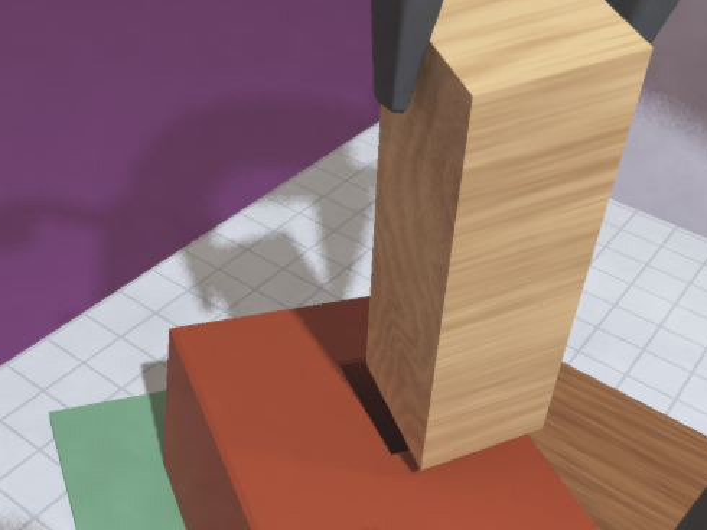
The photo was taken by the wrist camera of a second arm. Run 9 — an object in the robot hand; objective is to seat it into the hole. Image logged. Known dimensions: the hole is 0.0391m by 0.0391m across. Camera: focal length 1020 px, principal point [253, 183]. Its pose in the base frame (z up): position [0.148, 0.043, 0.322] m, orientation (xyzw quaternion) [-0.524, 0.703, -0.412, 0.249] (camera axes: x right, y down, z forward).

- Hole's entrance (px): [420, 394]
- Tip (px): [451, 395]
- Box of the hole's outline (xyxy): [339, 343, 506, 452]
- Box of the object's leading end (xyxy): [366, 327, 542, 470]
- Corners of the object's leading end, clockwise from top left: [366, 363], [479, 327], [542, 428], [420, 470]
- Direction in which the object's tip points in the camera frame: [0.05, 0.70, 0.71]
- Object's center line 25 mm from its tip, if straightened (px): [467, 331]
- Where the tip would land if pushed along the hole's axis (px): [443, 426]
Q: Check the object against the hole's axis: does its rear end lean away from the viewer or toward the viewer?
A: Toward
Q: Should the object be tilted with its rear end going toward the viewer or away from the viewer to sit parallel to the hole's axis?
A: Away
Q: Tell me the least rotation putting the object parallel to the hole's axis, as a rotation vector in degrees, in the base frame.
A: [11, 10, 0]
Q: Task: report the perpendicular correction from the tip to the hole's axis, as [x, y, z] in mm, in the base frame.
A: [14.2, 0.6, 0.0]
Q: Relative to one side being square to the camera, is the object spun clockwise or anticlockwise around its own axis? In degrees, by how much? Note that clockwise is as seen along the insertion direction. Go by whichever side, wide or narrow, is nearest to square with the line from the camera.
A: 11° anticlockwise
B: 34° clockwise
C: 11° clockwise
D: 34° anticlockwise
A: D
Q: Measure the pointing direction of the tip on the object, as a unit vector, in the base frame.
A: [0.17, -0.19, -0.97]
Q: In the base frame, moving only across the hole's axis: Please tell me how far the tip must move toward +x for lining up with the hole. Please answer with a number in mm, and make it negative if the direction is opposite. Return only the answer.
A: 14.2
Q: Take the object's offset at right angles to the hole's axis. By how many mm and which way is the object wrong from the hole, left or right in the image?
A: 9.0 mm right
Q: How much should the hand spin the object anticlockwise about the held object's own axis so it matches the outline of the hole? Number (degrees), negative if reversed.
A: 0
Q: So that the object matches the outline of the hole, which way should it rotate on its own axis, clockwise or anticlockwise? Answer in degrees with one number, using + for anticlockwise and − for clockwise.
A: 0
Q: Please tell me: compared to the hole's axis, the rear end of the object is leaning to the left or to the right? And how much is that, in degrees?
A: Left, 3°
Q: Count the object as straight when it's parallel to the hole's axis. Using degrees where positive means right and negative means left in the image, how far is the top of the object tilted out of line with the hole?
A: -3°
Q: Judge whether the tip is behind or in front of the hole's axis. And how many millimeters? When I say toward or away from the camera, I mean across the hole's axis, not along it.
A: In front, 11.0 mm
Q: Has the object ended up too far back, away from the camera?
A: No
